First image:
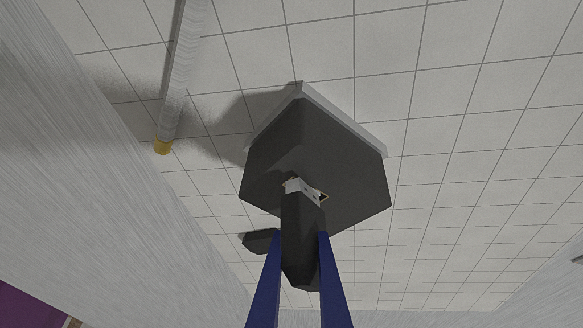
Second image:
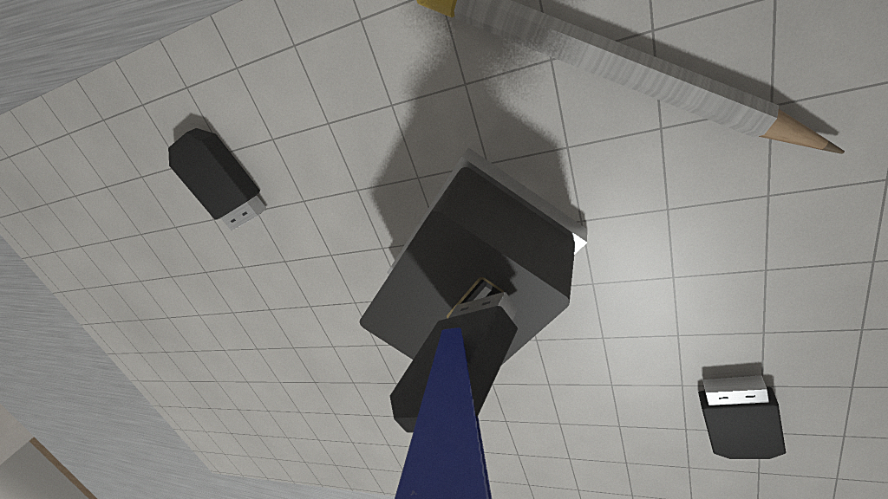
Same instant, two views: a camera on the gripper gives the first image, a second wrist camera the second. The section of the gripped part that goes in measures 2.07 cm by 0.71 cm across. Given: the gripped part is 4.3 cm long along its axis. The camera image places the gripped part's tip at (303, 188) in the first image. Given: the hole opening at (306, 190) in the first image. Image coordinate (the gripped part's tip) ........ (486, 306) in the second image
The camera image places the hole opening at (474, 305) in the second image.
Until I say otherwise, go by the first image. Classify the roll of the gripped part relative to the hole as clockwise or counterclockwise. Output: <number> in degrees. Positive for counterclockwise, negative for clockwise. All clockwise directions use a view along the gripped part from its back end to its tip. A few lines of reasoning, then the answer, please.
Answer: Across its tip, its midline runs from (296, 190) to (309, 186)
Matched to the hole, that would run from (298, 191) to (308, 185)
So it's rolled about 22° clockwise
Final answer: -22

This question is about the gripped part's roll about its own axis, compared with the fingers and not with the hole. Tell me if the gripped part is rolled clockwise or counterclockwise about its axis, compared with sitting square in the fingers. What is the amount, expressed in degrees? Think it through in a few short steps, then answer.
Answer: Across its tip, its midline runs from (296, 190) to (309, 186)
Square in the fingers, that would run from (295, 188) to (310, 188)
So it's rolled about 28° counterclockwise
Final answer: 28° counterclockwise

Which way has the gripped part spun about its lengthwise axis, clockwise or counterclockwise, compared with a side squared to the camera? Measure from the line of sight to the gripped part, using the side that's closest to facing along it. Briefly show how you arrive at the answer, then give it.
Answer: Across its tip, its midline runs from (296, 190) to (309, 186)
Square to the camera, that would run from (295, 188) to (310, 187)
So it's rolled about 26° counterclockwise
Final answer: counterclockwise

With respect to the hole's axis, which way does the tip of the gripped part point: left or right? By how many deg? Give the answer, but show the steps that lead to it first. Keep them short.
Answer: Tip at (303, 188)
30 mm back along its center line: (306, 253)
If it were straight, that would be at (300, 248)
The difference has a component of 6.2 px right
At about 2.51 px/mm, that's 6.2 / 2.51 = 2.5 mm
Its back end leans asin(2.5 / 30) = 5° that way, so its tip points left
Final answer: 5° left

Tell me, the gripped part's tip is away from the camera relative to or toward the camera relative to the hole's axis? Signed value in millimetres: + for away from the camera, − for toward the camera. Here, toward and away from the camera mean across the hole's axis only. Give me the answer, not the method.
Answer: -4.6

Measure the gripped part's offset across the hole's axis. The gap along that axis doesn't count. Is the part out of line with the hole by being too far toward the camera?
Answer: Yes

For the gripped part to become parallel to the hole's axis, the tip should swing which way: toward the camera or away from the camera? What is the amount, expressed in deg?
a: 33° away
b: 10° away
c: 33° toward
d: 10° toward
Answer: b

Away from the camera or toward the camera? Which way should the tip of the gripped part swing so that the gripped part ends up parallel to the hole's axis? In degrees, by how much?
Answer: 10° away

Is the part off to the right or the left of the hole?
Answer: It's off to the left.

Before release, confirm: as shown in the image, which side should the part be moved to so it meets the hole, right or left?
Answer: Right

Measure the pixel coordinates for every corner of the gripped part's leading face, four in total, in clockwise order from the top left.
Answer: (285, 180), (299, 176), (319, 195), (306, 198)

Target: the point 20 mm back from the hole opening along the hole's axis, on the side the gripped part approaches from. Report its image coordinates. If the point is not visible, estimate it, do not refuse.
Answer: (304, 227)

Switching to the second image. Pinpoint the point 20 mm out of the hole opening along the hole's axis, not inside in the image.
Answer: (457, 348)

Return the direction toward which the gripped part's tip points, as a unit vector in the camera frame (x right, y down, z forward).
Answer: [0.44, -0.59, 0.68]

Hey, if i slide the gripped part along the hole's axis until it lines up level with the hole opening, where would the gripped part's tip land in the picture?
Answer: (487, 302)

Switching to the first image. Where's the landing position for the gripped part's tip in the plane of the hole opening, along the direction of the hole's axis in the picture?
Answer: (303, 184)
